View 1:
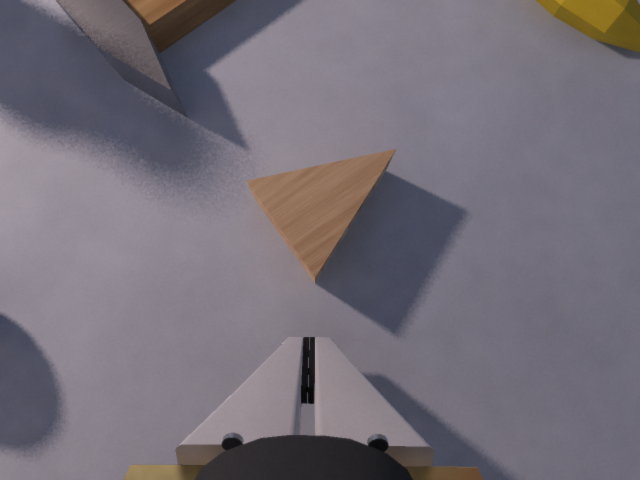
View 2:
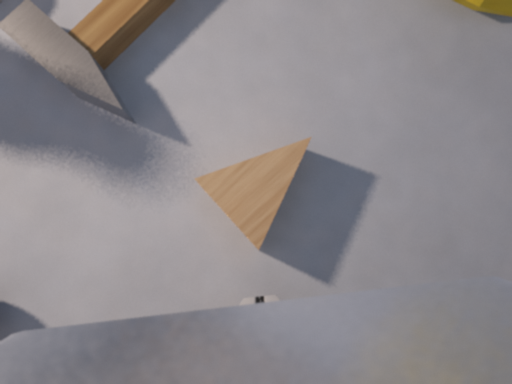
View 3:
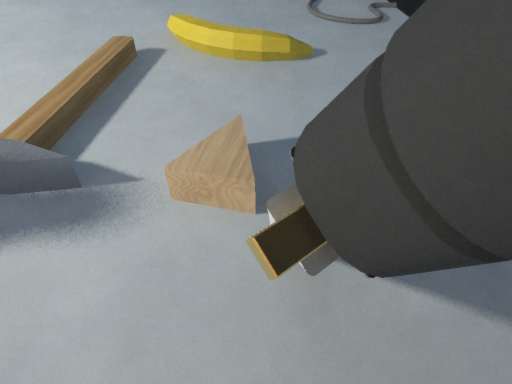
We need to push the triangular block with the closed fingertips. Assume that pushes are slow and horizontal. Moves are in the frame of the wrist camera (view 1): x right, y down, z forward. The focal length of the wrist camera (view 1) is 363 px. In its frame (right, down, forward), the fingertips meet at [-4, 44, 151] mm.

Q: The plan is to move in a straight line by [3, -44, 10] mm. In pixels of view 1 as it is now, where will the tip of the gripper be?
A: [316, 238]

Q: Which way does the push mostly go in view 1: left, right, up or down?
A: up

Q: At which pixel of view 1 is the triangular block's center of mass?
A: [319, 208]

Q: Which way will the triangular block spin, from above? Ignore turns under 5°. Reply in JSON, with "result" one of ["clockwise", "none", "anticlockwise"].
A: {"result": "none"}

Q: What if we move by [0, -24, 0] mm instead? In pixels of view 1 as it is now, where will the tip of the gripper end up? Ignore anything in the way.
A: [309, 286]
